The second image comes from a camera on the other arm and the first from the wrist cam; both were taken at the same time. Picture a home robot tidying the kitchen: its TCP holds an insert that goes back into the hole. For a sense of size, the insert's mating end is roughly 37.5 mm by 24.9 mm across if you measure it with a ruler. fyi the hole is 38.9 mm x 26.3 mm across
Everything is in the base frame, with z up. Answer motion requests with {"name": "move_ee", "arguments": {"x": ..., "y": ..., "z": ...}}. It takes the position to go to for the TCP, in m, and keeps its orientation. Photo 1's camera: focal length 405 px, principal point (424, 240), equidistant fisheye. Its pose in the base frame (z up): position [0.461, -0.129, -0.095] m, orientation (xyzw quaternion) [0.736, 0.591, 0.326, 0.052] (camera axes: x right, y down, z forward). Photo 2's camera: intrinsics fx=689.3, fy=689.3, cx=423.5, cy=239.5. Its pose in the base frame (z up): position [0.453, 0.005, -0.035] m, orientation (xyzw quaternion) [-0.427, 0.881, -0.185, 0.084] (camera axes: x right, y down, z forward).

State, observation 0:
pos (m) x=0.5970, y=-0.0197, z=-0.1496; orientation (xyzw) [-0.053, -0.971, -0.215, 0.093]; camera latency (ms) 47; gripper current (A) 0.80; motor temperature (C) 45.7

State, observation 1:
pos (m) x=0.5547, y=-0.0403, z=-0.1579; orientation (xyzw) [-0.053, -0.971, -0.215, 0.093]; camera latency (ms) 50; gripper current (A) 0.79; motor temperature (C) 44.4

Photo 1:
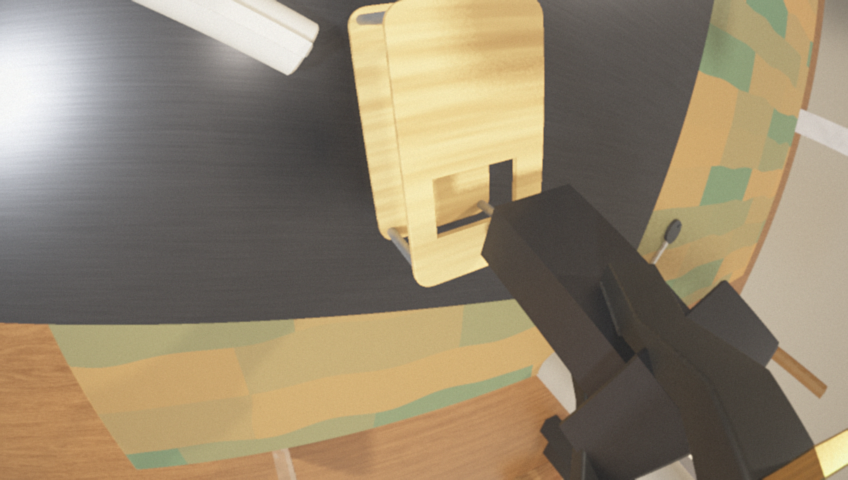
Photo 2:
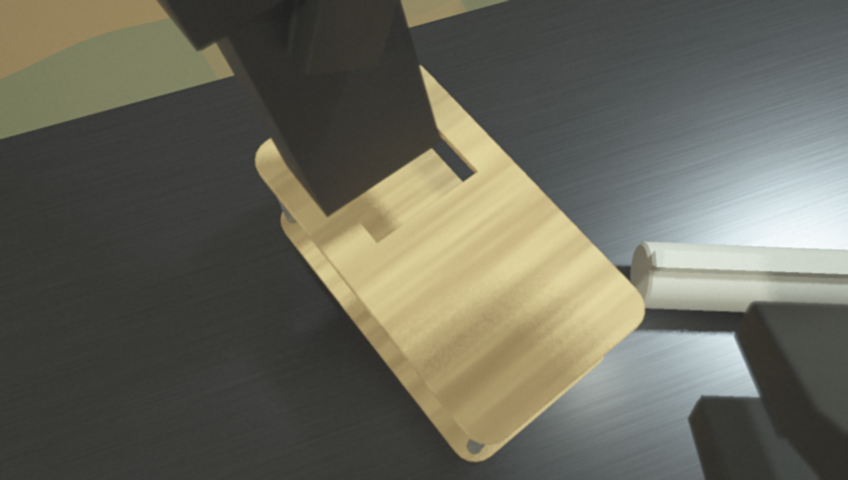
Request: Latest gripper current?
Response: 0.79 A
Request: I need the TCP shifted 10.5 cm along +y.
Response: {"name": "move_ee", "arguments": {"x": 0.5547, "y": 0.0647, "z": -0.1579}}
